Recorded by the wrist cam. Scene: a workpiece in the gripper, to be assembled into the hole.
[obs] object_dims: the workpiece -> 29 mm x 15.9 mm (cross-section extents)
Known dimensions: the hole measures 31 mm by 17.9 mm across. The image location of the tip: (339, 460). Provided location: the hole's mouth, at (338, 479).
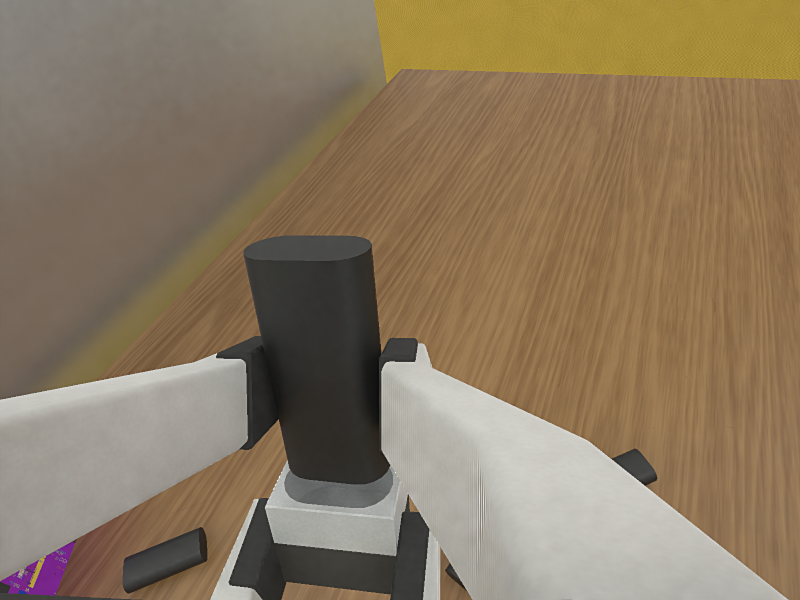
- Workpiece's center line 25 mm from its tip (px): (328, 386)
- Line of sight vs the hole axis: 44°
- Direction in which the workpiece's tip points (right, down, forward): [0.06, 0.90, 0.44]
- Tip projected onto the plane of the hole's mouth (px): (341, 475)
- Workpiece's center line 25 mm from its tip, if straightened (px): (328, 387)

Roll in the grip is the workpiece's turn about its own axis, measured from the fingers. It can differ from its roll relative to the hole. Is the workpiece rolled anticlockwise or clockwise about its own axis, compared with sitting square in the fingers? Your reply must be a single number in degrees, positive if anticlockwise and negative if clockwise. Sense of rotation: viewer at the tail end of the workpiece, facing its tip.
-7

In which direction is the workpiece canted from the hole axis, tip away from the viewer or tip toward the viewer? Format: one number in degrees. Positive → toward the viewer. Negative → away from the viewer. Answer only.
1

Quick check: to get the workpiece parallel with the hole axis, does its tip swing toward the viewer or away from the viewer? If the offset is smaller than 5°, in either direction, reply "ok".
ok

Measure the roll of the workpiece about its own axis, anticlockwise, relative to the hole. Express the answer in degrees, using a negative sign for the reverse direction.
-2

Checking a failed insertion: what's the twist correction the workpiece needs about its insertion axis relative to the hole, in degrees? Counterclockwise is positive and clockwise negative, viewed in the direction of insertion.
2°

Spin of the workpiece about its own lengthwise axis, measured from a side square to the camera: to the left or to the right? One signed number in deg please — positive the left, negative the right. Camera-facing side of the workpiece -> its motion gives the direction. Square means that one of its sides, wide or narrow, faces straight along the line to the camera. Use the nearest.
23

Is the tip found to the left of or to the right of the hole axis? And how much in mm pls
Right, 1 mm

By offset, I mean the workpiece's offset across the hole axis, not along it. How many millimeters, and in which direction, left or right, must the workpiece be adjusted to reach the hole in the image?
1 mm, left

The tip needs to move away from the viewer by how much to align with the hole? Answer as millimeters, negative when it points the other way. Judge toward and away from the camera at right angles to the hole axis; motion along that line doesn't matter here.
-1

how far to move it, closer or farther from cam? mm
closer, 1 mm
